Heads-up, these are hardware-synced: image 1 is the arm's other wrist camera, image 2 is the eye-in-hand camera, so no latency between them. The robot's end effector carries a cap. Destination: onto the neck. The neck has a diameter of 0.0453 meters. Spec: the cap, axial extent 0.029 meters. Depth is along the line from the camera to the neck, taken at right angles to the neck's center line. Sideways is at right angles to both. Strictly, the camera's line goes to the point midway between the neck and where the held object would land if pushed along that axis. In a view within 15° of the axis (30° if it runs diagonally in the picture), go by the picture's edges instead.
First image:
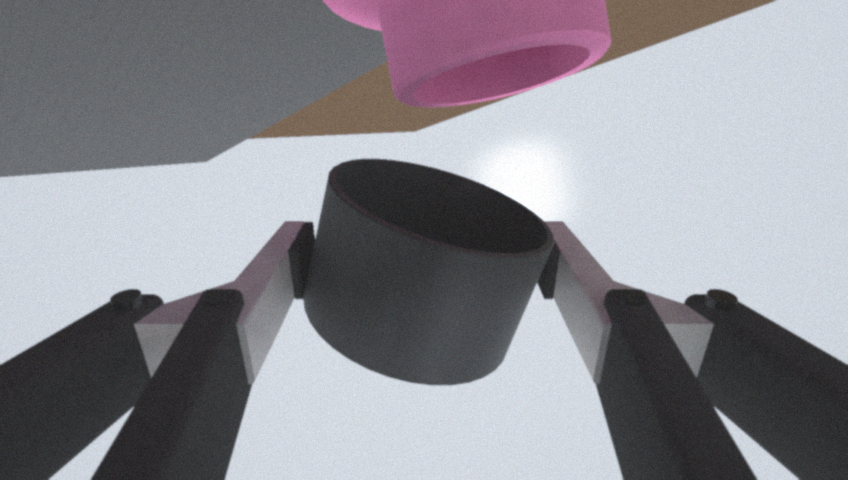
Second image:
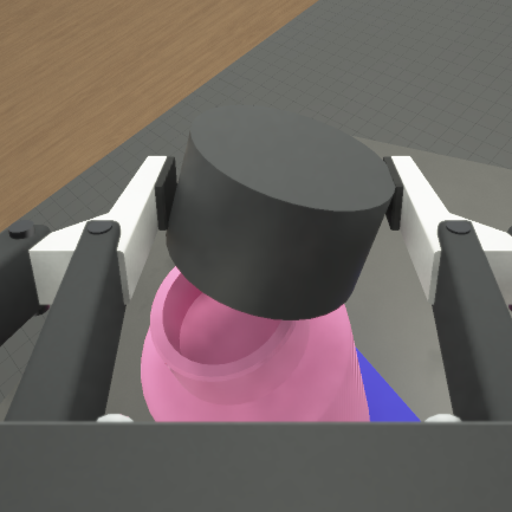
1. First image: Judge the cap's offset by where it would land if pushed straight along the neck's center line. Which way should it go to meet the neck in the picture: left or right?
Right

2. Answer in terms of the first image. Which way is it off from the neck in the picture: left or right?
Left

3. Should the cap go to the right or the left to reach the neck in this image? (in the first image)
The right

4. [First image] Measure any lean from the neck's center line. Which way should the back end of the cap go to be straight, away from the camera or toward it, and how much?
Toward the camera, 18 degrees.

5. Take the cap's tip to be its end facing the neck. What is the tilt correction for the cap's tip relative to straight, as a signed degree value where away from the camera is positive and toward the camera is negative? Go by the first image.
+18°

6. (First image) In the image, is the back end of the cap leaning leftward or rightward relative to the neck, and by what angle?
Leftward, 28°

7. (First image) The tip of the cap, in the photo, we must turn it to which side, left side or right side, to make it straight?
left

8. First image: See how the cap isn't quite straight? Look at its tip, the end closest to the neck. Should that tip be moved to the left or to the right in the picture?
Left

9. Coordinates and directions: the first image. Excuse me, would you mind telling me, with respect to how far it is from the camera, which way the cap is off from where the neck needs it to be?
Too near the camera

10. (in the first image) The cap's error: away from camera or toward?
Toward the camera.
